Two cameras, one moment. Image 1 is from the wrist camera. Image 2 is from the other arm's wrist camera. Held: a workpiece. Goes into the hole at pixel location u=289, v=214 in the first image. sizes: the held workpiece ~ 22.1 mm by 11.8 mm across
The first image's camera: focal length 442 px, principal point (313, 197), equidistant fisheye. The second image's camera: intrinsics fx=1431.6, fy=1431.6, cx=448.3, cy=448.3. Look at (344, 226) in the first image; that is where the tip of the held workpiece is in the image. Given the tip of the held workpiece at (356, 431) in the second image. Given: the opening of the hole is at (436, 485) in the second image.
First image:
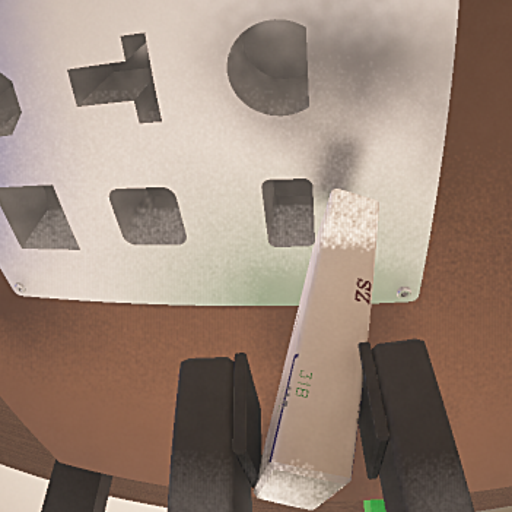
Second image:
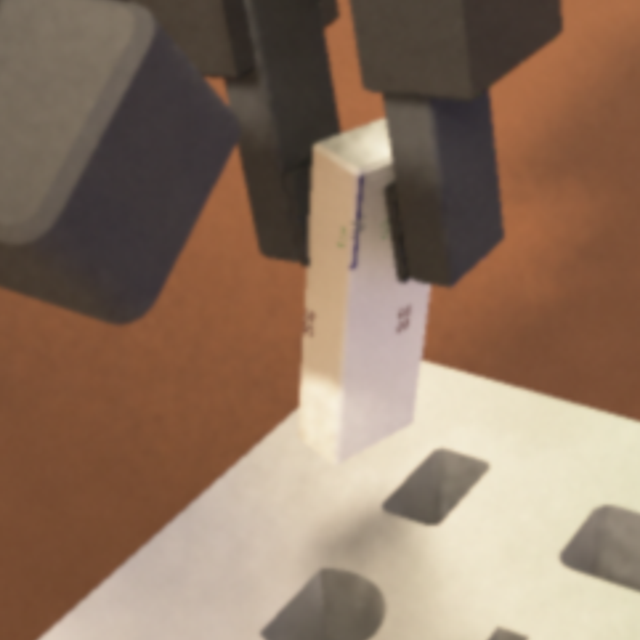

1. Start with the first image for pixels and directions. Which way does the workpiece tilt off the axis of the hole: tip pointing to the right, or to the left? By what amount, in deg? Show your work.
Tip at (344, 226)
50 mm back along its center line: (311, 410)
If it were straight, that would be at (358, 411)
The difference has a component of 47.1 px to the left
At about 5.83 px/mm, that's 47.1 / 5.83 = 8.1 mm
Its back end leans asin(8.1 / 50) = 9° that way, so its tip points to the right
So: 9 deg right
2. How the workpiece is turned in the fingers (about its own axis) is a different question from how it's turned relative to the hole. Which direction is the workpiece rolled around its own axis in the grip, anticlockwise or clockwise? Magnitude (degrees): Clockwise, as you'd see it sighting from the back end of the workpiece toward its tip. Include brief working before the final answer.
Across its tip, its midline runs from (325, 220) to (363, 231)
Square in the fingers, that would run from (324, 224) to (364, 227)
So it's rolled about 15° clockwise
So: 15 deg clockwise
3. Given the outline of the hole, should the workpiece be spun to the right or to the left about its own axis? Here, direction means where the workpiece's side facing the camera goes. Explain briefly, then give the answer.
Across its tip, its midline runs from (325, 220) to (363, 231)
Matched to the hole, that would run from (324, 224) to (364, 227)
So it's rolled about 15° to the right
So: Left
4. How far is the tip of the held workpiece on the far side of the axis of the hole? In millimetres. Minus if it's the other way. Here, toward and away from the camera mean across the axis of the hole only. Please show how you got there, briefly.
The first image: tip at (344, 226), hole at (289, 214)
The second image: tip at (356, 431), hole at (436, 485)
Let g be the gap along the axis, d the offset away from the first image's camera, and s the offset to the right in the first image
s ≈ 14.5 mm
In the first image it looks 1.9 mm out along the axis: 0.62 g + 0.78 d - 0.07 s = 1.9
In the second image it looks -15.5 mm across the axis (right is positive): 0.55 d - 0.84 s = -15.5
Solving: g = 12.3 mm, d = -6.0 mm
So: -6.0
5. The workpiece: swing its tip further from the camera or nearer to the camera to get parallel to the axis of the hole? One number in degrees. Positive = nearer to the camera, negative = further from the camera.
0
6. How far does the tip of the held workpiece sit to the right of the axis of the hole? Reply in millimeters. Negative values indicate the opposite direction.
14.5
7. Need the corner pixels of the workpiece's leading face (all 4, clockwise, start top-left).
(335, 189), (376, 200), (352, 259), (315, 248)
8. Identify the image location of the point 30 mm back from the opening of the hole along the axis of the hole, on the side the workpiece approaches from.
(284, 296)
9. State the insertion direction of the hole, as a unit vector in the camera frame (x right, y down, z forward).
[0.00, -0.59, 0.81]
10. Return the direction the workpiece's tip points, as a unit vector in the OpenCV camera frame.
[0.16, -0.59, 0.79]
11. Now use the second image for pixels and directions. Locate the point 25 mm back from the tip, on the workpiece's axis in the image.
(365, 330)
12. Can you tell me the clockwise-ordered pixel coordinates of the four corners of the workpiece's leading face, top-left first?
(300, 438), (376, 399), (410, 424), (334, 465)
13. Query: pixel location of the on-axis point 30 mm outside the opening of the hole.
(430, 361)
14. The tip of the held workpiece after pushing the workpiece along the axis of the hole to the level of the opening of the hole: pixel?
(360, 480)
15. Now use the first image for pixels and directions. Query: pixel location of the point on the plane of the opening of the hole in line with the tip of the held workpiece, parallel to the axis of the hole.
(342, 196)
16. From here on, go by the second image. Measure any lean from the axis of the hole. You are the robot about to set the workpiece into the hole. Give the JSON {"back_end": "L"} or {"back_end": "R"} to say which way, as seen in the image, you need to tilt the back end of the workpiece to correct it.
{"back_end": "L"}
